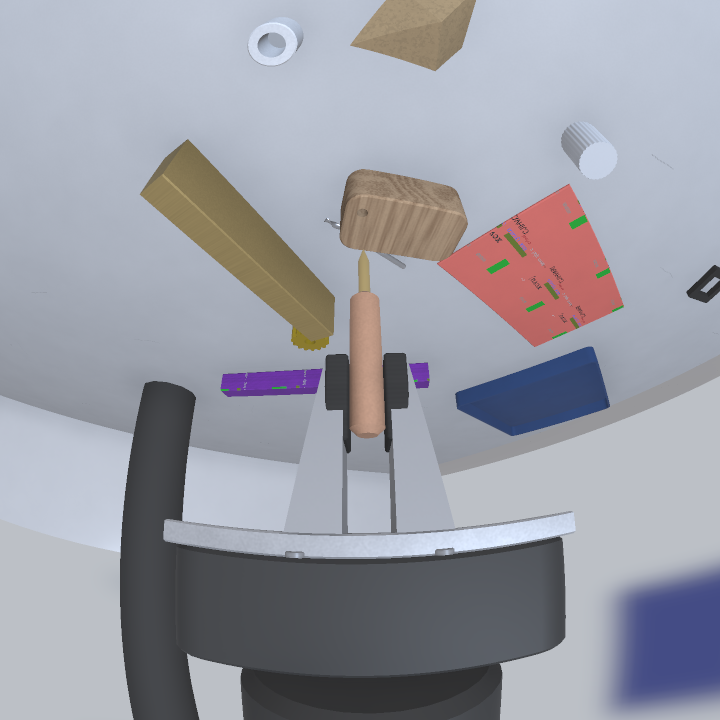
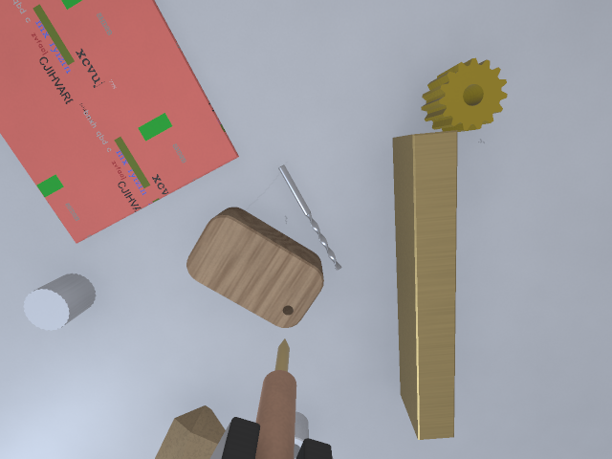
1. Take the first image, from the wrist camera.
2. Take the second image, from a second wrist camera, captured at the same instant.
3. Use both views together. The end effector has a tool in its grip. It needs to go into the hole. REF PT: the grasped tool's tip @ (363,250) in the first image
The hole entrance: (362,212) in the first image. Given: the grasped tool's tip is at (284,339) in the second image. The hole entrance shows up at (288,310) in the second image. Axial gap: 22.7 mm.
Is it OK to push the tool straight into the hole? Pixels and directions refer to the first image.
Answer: Yes. It's lined up and straight, so slide it straight in.
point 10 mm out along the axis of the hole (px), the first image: (362,228)
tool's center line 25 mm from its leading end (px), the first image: (364,303)
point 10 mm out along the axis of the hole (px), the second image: (286,322)
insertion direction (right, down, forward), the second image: [0.00, -0.22, 0.97]
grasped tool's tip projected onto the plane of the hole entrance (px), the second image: (288,310)
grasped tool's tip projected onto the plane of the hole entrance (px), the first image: (362,212)

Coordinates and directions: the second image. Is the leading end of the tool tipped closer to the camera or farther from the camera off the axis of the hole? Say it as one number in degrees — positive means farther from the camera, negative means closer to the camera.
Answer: 0.0
